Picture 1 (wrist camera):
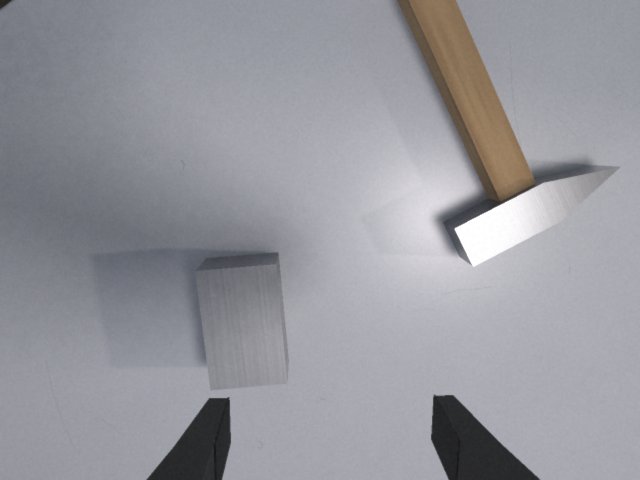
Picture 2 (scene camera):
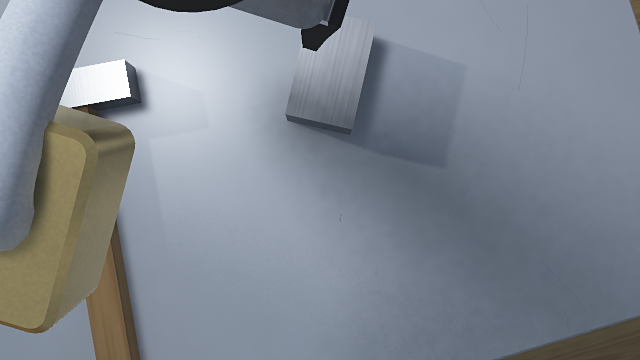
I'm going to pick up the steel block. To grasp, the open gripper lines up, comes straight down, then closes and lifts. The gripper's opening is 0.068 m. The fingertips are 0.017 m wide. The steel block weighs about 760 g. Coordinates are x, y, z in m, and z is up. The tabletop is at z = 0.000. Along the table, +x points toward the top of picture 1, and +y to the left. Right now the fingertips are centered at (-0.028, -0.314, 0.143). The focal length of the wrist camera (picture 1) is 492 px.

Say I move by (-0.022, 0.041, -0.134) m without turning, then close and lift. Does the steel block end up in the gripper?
Yes
